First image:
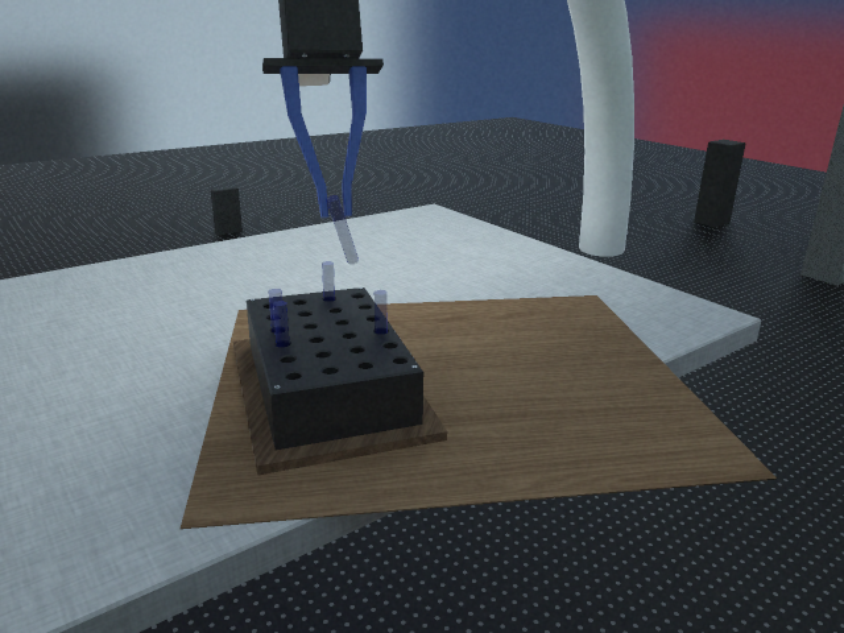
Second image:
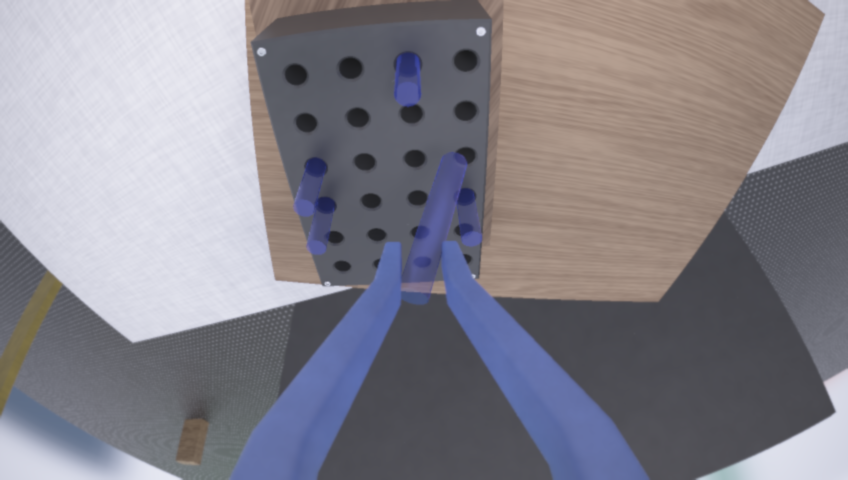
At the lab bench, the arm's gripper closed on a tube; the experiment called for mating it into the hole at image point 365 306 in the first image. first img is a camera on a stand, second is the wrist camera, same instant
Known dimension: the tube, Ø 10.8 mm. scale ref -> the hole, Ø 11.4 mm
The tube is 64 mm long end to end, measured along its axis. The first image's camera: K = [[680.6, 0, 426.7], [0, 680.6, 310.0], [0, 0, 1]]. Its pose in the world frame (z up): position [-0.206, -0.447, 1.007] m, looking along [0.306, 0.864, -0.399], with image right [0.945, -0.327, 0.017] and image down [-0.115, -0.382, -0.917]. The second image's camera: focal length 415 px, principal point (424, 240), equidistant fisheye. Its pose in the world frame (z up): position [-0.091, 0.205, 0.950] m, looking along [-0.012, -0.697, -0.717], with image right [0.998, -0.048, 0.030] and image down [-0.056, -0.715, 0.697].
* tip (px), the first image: (353, 261)
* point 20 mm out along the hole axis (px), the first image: (364, 286)
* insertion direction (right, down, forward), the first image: [-0.02, 0.92, 0.40]
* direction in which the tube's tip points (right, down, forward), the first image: [0.20, 0.76, 0.62]
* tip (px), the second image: (454, 160)
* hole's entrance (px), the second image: (465, 112)
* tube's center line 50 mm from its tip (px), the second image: (423, 260)
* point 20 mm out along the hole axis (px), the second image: (470, 131)
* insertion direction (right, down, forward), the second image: [-0.03, -0.70, 0.72]
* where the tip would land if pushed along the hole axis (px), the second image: (446, 112)
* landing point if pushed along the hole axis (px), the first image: (354, 307)
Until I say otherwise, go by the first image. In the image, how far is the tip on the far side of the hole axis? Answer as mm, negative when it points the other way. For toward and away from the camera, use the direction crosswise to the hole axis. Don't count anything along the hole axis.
-2.0
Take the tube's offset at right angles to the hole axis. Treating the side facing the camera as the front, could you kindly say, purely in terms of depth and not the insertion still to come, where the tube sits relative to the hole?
In front of it
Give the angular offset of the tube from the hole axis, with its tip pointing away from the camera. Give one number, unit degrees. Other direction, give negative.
+14
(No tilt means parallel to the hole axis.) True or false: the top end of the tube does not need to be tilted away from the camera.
False
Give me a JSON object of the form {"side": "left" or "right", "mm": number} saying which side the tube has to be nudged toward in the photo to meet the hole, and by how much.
{"side": "right", "mm": 9.6}
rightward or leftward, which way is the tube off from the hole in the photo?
leftward
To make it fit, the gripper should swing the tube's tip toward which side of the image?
Left
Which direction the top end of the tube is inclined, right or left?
It is inclined to the left.
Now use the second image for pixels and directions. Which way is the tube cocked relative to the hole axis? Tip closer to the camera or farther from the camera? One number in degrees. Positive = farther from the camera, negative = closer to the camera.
-7
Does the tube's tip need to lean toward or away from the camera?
It needs to lean away from the camera.
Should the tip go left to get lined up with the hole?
no
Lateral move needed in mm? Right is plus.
9.6 mm
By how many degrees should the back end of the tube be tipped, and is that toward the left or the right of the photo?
19°, toward the right.
